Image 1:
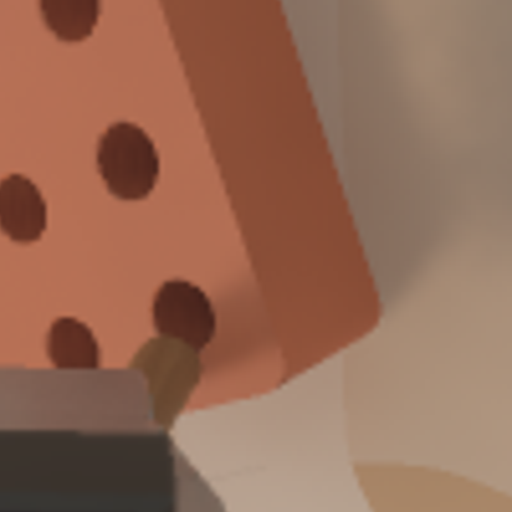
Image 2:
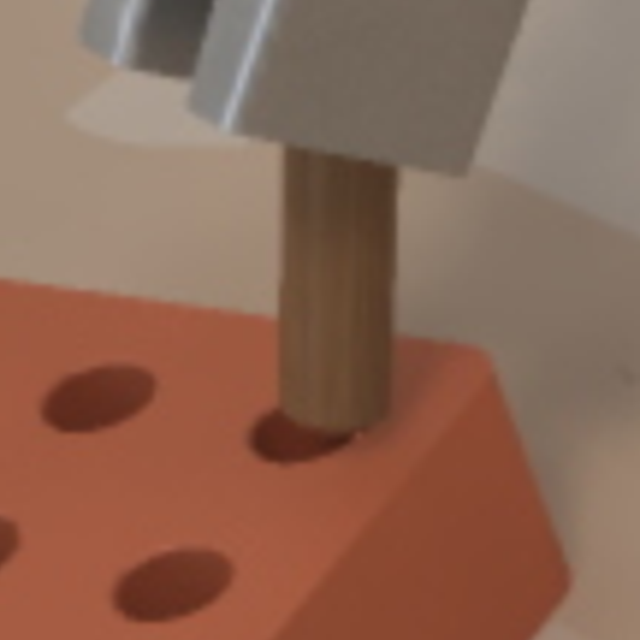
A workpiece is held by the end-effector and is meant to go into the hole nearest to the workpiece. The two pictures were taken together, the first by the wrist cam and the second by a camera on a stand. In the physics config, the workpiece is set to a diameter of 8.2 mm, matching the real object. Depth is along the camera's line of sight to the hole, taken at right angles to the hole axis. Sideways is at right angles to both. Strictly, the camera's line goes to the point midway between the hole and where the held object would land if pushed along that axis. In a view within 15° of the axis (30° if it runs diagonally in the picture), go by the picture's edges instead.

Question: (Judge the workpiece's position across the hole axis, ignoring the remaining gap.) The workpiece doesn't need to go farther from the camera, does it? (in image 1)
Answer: No, it doesn't.
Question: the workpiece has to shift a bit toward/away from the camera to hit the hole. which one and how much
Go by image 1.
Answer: toward, 2.3 mm
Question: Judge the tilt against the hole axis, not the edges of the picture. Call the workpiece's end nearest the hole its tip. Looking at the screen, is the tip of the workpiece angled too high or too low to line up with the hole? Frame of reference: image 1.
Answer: Too high
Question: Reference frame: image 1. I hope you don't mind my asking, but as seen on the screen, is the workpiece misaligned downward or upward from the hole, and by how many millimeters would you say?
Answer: Downward, 4.2 mm
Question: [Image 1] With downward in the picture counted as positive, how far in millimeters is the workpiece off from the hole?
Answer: +4.2 mm
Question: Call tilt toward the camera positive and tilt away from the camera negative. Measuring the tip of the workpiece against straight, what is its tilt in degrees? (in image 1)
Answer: -15°
